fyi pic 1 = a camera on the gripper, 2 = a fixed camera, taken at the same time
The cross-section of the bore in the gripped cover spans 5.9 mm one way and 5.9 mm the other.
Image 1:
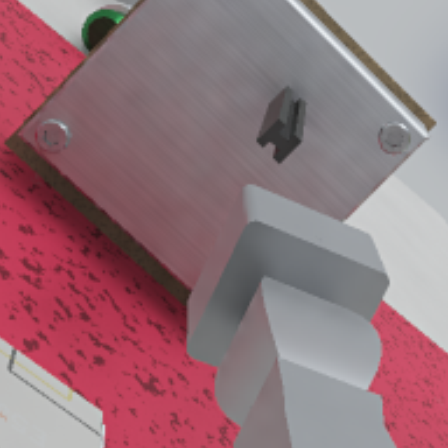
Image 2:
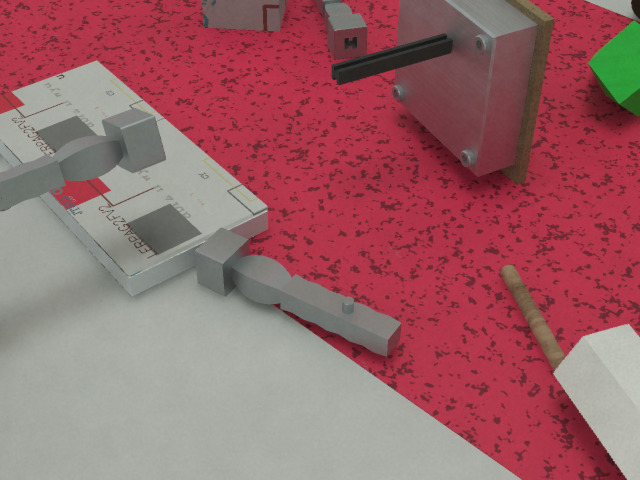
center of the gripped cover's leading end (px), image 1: [280, 271]
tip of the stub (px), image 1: [279, 141]
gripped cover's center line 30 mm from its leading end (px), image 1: [304, 402]
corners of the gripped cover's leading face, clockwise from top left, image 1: [244, 180], [376, 235], [314, 356], [184, 306]
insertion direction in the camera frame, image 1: [-0.06, -0.23, 0.97]
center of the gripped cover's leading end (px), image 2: [150, 133]
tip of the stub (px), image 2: [335, 75]
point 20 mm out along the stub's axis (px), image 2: [284, 89]
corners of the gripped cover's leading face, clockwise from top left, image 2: [134, 106], [154, 114], [167, 160], [146, 151]
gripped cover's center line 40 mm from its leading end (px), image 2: [35, 178]
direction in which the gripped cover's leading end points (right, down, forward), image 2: [0.81, -0.39, 0.44]
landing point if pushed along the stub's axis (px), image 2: [340, 79]
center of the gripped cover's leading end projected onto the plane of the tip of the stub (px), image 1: [296, 155]
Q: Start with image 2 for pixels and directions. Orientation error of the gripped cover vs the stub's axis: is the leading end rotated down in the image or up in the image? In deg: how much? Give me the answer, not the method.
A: up, 5°
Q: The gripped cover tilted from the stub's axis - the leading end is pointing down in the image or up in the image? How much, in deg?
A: up, 5°
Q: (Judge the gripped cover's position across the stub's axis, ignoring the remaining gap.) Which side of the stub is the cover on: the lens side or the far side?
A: the lens side
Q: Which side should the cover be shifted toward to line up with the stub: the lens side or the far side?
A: the far side
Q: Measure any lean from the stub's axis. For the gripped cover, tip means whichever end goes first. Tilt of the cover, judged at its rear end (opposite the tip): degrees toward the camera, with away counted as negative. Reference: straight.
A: 7°
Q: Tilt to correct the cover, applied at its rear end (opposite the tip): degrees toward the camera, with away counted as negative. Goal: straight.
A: -7°
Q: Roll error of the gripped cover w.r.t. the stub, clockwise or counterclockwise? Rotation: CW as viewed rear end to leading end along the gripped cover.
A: counterclockwise
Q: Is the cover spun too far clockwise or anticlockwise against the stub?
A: anticlockwise
